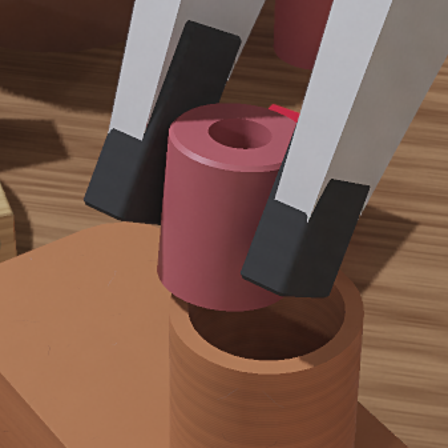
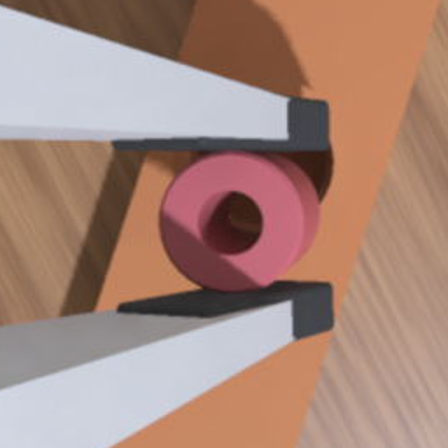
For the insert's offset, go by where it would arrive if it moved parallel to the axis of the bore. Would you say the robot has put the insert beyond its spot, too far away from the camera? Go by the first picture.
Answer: Yes
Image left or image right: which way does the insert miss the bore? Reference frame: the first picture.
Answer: Image left
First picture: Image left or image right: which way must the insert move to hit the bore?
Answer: Image right
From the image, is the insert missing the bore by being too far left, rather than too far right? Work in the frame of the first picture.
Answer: Yes
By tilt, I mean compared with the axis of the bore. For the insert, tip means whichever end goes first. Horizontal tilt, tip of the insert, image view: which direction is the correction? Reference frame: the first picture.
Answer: Right
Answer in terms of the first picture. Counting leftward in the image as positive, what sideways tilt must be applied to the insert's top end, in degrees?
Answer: 4°
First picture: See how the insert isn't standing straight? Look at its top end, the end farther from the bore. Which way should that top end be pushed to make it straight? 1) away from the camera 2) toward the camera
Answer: 2
